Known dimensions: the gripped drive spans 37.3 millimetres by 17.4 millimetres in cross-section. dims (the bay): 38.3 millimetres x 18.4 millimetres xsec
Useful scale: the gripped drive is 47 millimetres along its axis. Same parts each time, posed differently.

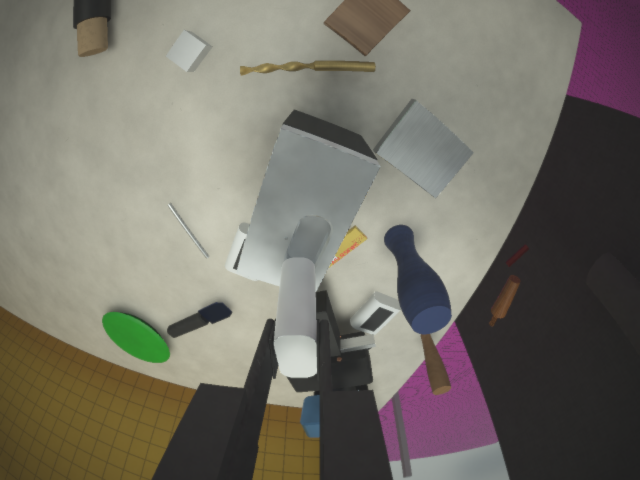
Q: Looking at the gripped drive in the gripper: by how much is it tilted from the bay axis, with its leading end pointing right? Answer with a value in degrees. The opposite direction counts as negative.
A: -1.8

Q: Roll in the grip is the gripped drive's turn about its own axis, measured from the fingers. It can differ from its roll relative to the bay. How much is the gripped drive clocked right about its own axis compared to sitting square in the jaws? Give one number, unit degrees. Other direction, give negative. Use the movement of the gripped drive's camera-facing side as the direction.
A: 0.0

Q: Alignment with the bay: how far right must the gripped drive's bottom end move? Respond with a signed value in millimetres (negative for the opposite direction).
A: 3.1

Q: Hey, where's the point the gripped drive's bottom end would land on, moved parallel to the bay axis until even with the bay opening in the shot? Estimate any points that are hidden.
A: [301, 259]

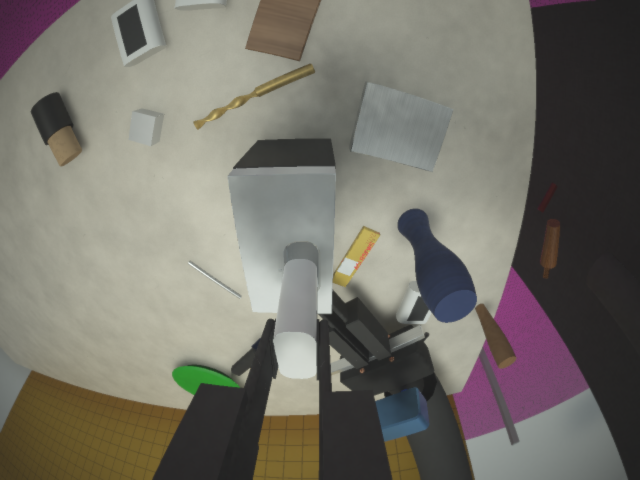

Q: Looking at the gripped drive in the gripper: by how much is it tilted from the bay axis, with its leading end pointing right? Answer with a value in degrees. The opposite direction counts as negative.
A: 0.0

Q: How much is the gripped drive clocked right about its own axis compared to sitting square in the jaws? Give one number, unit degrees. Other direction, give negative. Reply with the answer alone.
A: 0.0

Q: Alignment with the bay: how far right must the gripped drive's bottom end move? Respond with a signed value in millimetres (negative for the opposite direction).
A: 0.0

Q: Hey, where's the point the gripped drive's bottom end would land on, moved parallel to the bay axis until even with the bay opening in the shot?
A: [302, 270]

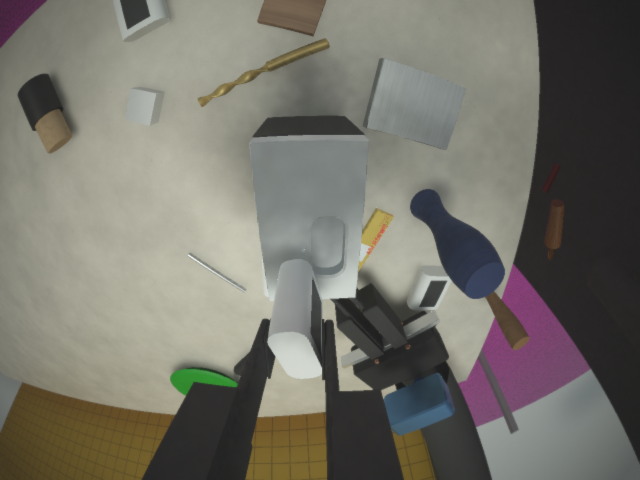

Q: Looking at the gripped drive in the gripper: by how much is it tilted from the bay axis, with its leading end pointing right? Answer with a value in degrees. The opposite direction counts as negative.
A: 3.7

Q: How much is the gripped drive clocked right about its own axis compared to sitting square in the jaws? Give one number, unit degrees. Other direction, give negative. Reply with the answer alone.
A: -13.5

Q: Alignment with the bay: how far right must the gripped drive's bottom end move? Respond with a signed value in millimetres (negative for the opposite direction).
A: 15.9

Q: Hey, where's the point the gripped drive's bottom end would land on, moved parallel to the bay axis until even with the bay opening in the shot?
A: [301, 275]

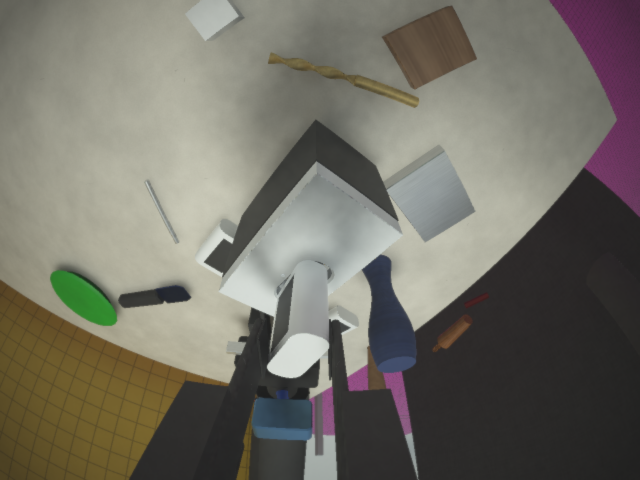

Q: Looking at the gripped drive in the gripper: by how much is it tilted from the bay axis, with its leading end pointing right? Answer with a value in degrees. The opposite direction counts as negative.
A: 1.5

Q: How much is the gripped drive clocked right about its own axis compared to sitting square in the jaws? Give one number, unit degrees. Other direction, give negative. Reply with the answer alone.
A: 28.7

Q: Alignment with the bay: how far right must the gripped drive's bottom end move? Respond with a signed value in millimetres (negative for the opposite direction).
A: 0.8

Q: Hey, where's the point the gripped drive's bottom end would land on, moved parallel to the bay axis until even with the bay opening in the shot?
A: [301, 282]

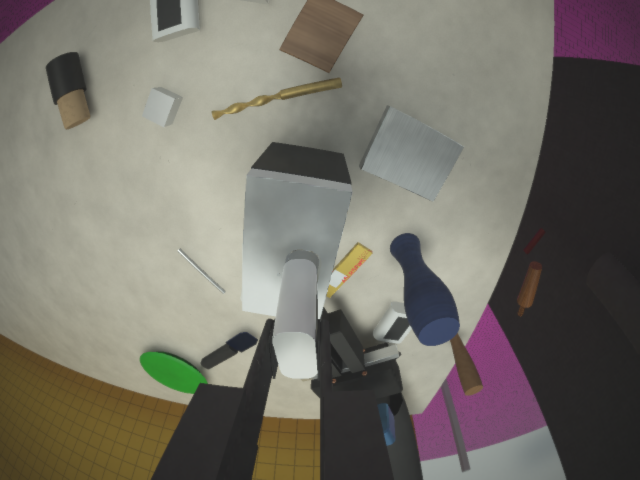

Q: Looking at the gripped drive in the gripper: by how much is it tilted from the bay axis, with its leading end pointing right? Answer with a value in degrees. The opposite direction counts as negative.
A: -1.0

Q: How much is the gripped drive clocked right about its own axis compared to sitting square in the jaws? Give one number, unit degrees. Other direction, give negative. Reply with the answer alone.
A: -2.0

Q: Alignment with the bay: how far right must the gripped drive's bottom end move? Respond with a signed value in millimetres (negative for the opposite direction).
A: -0.9

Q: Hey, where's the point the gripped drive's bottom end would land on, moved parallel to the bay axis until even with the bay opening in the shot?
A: [303, 270]

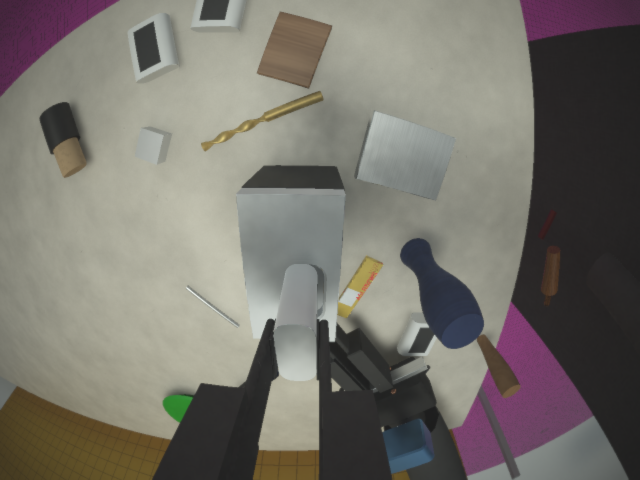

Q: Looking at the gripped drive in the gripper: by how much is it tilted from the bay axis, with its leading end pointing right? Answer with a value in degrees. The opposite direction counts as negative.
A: 0.3

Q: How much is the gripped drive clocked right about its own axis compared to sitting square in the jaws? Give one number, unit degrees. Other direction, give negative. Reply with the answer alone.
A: 0.0

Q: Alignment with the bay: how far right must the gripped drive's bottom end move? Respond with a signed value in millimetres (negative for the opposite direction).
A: 3.4

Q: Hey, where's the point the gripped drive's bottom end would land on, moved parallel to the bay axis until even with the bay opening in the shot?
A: [302, 290]

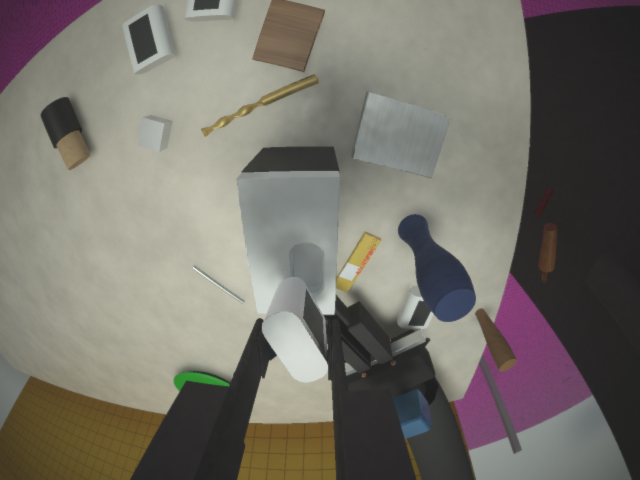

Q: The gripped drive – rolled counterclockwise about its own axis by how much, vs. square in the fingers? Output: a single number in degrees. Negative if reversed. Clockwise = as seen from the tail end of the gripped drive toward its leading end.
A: 27.4

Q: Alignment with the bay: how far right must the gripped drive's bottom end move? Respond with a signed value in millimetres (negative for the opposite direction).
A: 2.1

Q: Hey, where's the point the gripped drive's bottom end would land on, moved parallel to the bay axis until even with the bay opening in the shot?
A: [302, 284]

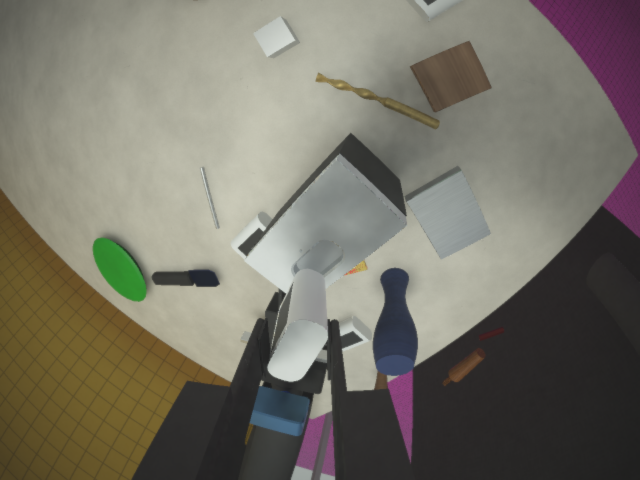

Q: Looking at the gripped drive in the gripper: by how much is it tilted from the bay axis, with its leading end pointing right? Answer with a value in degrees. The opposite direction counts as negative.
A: -7.5

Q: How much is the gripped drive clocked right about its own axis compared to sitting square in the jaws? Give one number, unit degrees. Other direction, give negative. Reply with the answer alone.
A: 25.3

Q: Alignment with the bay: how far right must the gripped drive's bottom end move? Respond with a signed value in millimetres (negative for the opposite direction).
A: 2.1

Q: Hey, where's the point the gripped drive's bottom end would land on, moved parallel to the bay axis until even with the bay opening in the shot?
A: [312, 267]
